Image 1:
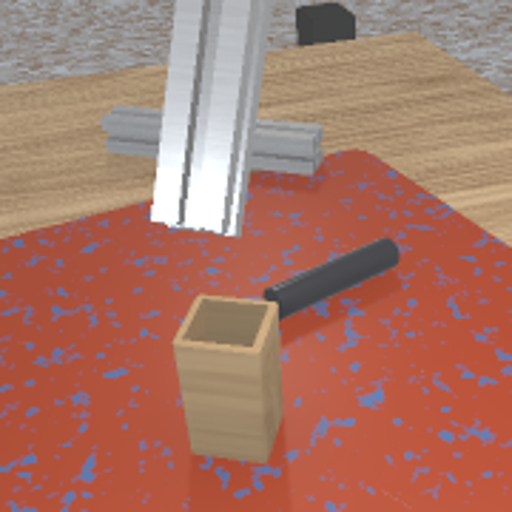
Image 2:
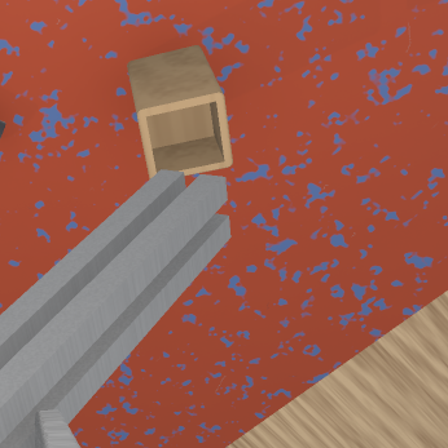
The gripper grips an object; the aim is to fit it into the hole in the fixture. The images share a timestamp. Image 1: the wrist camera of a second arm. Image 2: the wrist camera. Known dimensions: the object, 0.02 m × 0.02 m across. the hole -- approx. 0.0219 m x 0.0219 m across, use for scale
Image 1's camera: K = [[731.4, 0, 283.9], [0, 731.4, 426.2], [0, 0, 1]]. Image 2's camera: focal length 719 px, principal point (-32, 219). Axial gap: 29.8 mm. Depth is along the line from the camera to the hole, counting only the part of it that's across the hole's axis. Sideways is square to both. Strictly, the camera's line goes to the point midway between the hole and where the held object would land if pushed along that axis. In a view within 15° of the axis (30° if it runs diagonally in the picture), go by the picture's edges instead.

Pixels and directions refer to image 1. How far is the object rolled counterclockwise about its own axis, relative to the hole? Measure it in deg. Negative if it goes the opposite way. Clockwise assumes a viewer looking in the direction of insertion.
-2
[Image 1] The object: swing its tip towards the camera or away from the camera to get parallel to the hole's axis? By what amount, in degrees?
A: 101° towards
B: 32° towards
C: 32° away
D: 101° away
C
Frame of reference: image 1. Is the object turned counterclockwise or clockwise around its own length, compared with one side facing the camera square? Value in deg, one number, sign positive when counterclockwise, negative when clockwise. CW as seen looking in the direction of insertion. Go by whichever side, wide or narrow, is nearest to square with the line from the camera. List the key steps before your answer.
Across its tip, its midline runs from (164, 224) to (231, 234)
Square to the camera, that would run from (162, 223) to (232, 235)
So it's rolled about 19° clockwise
Answer: -19
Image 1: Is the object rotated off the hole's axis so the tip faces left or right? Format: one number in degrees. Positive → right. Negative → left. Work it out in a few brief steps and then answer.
Tip at (197, 229)
50 mm back along its center line: (221, 40)
If it were straight, that would be at (173, 37)
The difference has a component of 49.0 px right
At about 3.96 px/mm, that's 49.0 / 3.96 = 12.4 mm
Its tail end leans asin(12.4 / 50) = 14° that way, so its tip points left
Answer: -14
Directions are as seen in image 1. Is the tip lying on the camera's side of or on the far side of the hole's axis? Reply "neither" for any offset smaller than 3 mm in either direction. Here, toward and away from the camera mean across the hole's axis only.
Far side
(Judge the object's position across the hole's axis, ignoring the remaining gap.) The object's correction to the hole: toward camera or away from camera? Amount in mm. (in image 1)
Toward camera, 4.0 mm.
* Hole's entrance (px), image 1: (226, 322)
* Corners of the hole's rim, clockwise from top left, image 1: (202, 298), (269, 305), (252, 347), (181, 339)
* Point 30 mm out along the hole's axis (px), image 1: (217, 234)
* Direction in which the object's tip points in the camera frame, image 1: [-0.15, 0.97, 0.19]
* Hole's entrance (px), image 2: (185, 139)
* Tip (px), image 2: (195, 202)
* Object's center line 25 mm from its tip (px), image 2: (153, 245)
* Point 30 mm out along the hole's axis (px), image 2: (199, 183)
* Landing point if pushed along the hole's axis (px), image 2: (182, 157)
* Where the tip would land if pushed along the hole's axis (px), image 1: (208, 316)
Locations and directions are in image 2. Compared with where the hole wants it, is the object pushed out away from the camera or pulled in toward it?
Pushed out
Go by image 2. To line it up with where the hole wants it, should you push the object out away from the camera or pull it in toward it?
Pull in
